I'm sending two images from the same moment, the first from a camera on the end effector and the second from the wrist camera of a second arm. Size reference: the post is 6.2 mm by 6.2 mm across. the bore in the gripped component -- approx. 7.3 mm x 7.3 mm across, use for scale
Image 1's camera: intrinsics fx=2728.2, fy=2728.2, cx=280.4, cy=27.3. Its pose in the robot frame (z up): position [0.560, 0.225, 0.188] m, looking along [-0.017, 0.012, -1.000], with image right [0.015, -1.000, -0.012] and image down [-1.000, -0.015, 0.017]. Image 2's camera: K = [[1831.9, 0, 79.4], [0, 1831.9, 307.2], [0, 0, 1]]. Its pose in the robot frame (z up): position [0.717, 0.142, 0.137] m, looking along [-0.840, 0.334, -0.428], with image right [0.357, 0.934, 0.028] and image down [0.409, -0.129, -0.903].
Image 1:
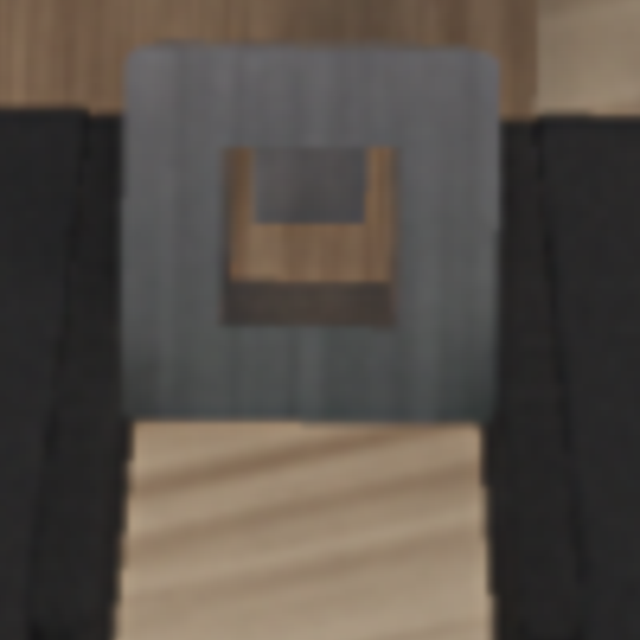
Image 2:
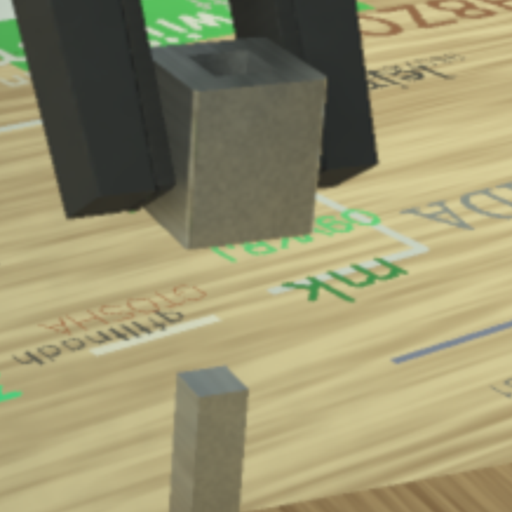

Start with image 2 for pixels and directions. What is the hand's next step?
It's lined up and straight, so guide it straight on.
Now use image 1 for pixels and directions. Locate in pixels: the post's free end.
(309, 166)
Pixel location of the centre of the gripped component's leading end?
(310, 203)
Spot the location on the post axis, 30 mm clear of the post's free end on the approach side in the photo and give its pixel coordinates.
(308, 213)
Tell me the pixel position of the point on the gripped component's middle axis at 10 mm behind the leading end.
(310, 221)
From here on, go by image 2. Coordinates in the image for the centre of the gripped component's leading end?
(221, 217)
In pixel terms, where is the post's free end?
(212, 381)
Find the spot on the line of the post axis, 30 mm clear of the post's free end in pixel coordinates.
(229, 132)
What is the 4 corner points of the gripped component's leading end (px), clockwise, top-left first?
(131, 199), (253, 185), (315, 235), (186, 252)
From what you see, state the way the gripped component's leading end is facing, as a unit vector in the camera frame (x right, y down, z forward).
[-0.03, 0.90, 0.43]
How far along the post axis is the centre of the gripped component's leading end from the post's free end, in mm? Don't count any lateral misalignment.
20.1 mm
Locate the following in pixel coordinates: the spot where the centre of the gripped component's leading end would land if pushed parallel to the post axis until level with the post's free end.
(210, 379)
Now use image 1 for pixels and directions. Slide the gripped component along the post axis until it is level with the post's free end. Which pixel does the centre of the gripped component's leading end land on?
(310, 173)
